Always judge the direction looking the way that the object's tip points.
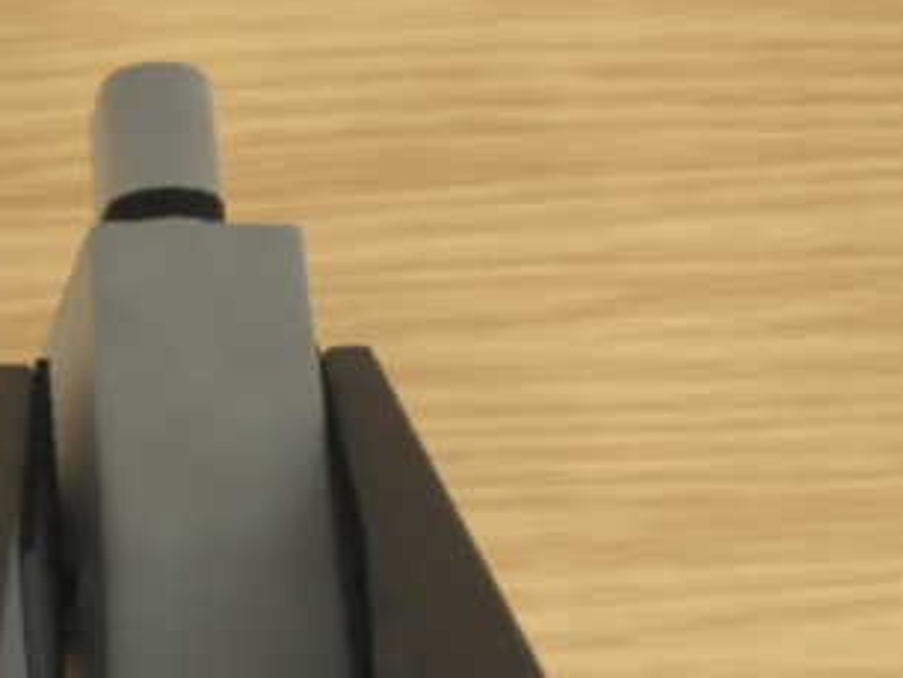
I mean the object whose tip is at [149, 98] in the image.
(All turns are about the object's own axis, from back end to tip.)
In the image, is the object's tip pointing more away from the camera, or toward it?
Away
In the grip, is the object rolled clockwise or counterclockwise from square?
Clockwise
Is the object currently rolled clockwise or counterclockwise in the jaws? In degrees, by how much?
11.3° clockwise
